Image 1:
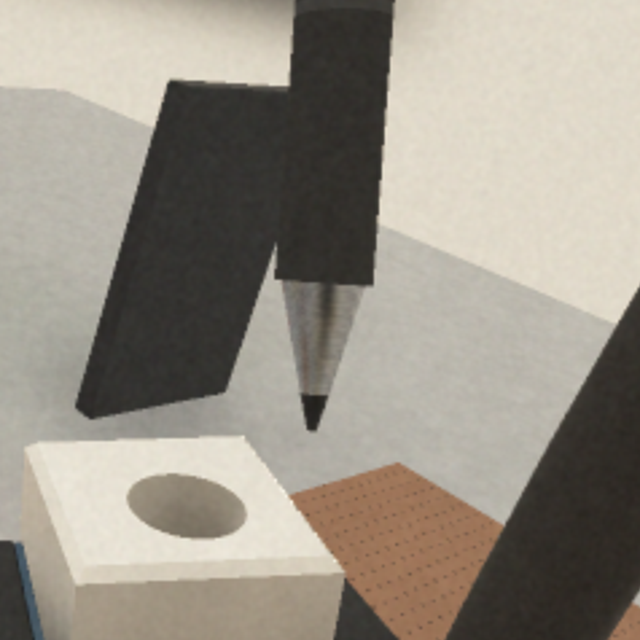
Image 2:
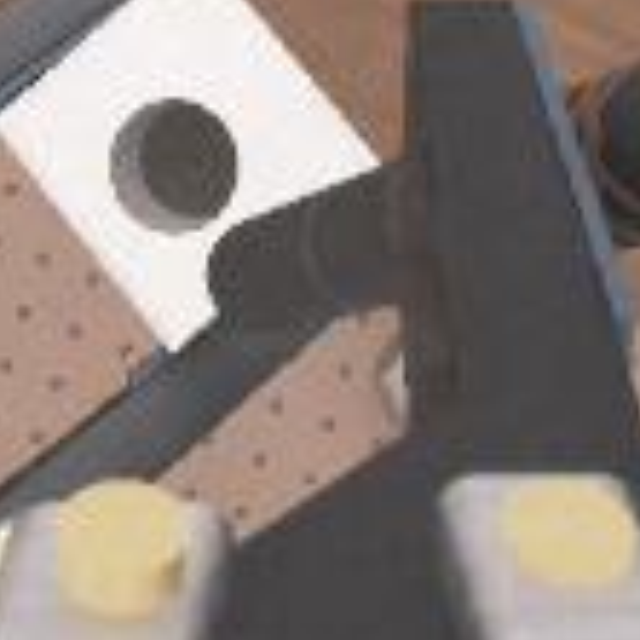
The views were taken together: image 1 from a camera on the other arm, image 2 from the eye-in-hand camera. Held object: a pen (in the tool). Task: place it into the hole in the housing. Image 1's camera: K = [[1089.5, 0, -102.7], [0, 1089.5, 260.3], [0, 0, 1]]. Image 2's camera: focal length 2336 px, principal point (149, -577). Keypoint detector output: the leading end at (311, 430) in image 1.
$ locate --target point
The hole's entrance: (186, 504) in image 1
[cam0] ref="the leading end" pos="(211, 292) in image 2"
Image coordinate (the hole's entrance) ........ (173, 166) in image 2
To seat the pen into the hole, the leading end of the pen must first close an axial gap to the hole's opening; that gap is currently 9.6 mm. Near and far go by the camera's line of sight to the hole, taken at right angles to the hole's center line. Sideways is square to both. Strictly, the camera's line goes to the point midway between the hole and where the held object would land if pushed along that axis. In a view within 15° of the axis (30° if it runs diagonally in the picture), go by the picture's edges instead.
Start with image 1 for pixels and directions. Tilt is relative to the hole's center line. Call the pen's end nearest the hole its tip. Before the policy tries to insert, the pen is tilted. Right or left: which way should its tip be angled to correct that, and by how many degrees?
Left, 3.4 degrees

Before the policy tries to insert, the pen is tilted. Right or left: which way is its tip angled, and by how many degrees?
Right, 3.4 degrees

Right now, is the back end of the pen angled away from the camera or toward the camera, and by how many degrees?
Away from the camera, 19.9 degrees

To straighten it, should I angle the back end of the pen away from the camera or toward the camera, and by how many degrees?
Toward the camera, 19.9 degrees
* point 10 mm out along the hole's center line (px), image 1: (197, 412)
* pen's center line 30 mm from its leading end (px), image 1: (336, 100)
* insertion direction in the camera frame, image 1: [-0.01, 0.94, 0.35]
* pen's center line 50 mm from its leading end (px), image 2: (429, 222)
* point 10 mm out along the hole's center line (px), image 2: (166, 168)
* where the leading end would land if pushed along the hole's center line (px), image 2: (216, 283)
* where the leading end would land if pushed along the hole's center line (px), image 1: (297, 521)
